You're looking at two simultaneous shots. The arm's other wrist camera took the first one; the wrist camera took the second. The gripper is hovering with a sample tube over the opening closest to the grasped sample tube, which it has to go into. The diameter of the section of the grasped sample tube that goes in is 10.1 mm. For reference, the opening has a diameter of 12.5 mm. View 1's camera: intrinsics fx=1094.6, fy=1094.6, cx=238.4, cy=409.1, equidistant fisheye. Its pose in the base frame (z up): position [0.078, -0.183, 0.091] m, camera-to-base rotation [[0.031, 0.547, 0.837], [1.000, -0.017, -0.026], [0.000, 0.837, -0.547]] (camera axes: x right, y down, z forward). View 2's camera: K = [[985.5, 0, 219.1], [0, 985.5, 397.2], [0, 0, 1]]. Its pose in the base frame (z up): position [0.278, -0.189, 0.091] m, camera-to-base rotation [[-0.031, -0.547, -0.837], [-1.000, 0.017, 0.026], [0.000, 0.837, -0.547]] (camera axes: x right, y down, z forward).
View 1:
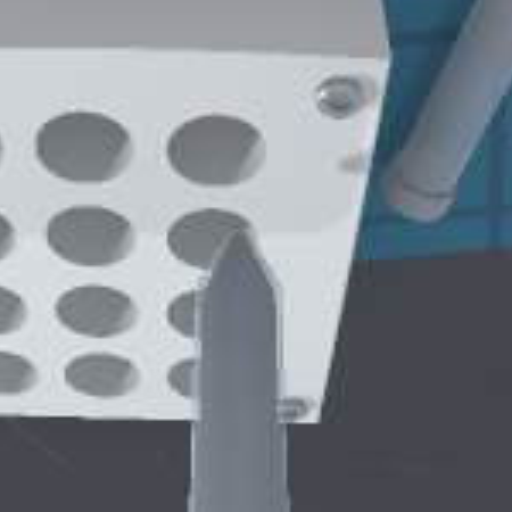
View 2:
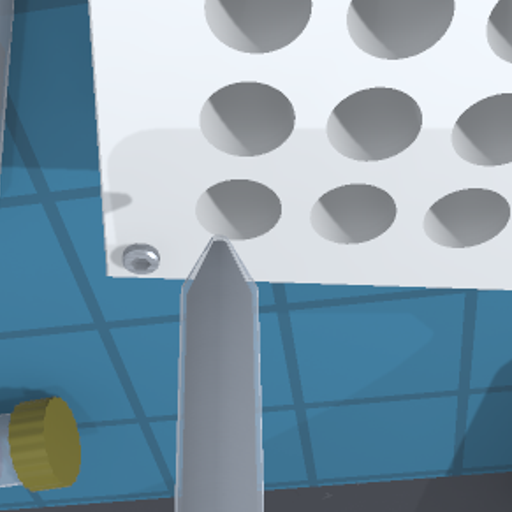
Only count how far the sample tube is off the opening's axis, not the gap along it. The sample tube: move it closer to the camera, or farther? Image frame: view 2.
Farther

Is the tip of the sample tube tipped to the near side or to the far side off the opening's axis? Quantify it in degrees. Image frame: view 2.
0°

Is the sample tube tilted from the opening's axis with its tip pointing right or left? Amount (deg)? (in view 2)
0°
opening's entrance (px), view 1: [217, 151]
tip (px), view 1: [238, 235]
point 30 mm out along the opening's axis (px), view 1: [213, 343]
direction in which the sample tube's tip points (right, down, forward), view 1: [0.00, -0.84, 0.55]
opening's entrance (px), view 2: [238, 210]
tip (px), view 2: [219, 240]
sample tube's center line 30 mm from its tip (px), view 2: [219, 430]
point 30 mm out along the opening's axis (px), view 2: [241, 382]
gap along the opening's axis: 10.0 mm
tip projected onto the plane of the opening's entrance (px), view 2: [219, 187]
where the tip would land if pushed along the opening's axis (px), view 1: [238, 178]

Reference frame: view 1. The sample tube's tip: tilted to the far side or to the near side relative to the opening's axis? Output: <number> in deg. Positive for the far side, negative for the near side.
0
